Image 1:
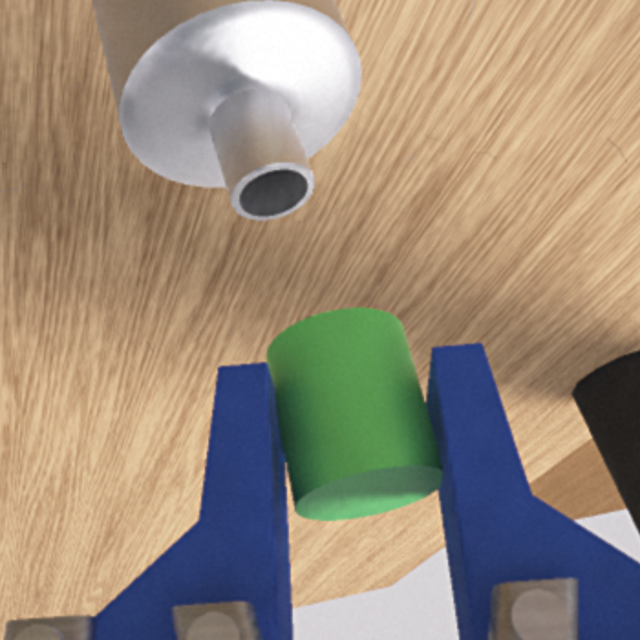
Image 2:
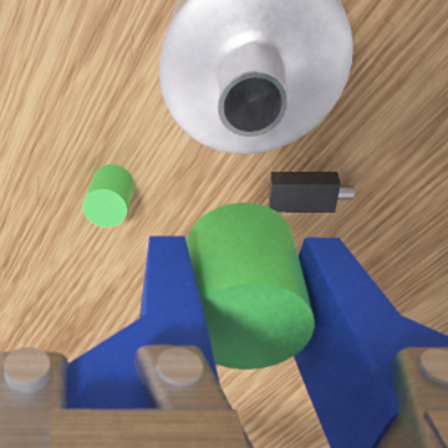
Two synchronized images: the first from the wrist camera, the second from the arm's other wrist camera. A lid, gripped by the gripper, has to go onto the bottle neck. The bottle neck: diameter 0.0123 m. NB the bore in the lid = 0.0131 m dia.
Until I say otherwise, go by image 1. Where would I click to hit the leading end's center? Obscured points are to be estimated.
x=334, y=343
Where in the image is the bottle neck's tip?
x=273, y=193
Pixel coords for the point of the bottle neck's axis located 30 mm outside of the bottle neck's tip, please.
x=336, y=378
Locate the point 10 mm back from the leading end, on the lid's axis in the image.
x=353, y=423
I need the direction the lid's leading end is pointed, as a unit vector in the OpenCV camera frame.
[-0.18, -0.85, 0.50]
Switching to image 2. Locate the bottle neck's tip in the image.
x=252, y=105
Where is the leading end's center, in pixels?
x=238, y=245
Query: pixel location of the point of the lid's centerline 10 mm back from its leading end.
x=243, y=288
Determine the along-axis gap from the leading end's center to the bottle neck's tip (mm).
30.0
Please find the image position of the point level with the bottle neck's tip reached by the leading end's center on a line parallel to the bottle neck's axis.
x=239, y=153
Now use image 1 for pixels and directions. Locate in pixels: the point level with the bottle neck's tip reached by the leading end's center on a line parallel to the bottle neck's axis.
x=267, y=149
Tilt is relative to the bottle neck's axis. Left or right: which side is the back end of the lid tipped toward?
Left
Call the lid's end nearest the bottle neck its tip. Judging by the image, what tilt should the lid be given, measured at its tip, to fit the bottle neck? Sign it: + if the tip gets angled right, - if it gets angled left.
-5°
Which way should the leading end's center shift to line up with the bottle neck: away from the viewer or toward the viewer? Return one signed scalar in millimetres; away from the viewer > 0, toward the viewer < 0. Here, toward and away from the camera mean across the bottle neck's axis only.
+9.5
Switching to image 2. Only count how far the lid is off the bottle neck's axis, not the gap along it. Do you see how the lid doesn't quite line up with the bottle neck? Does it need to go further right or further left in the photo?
It needs to go further right.
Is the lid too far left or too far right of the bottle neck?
left
